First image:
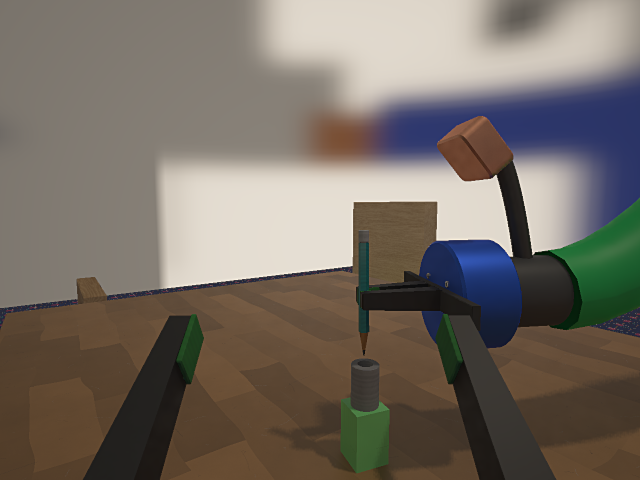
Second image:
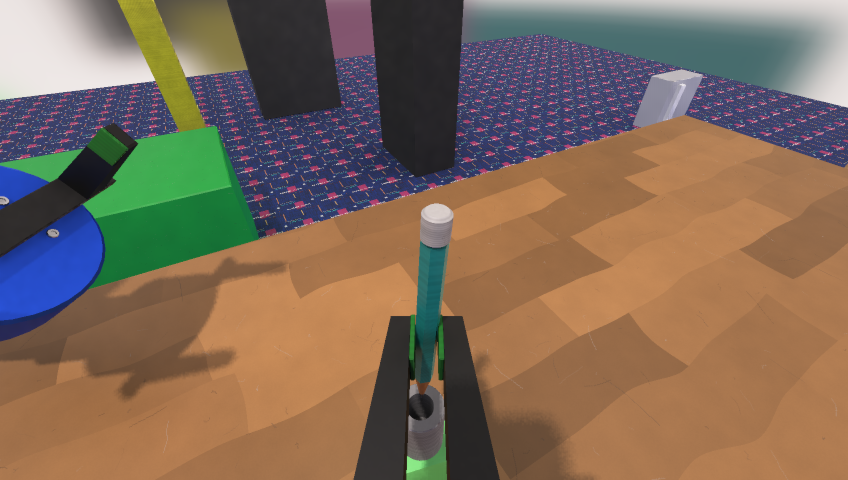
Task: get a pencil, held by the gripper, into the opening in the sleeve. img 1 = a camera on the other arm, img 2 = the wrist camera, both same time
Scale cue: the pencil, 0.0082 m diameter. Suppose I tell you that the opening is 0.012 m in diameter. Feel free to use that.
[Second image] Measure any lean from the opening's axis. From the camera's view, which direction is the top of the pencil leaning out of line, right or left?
Right
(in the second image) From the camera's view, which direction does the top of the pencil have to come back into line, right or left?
Left
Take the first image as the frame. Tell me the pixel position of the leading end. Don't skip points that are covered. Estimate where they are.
[363, 355]
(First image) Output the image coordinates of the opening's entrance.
[365, 363]
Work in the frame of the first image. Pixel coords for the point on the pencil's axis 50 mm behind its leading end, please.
[363, 291]
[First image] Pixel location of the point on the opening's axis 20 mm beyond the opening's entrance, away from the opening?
[365, 338]
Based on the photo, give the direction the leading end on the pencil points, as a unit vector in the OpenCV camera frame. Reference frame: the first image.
[0.01, 1.00, 0.05]
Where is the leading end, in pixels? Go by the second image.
[421, 397]
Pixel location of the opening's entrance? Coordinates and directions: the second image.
[420, 406]
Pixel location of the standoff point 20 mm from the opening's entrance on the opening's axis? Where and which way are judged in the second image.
[419, 383]
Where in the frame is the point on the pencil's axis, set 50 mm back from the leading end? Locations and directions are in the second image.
[427, 325]
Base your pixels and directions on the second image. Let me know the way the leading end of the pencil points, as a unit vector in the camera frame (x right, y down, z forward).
[-0.05, 0.76, 0.65]
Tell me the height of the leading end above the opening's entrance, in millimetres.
6.4 mm
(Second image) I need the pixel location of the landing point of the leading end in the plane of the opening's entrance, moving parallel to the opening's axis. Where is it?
[421, 404]
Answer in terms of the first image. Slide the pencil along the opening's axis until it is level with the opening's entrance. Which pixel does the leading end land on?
[363, 363]
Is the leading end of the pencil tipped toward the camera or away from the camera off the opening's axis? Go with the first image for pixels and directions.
Toward
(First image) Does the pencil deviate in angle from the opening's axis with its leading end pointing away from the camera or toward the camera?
Toward
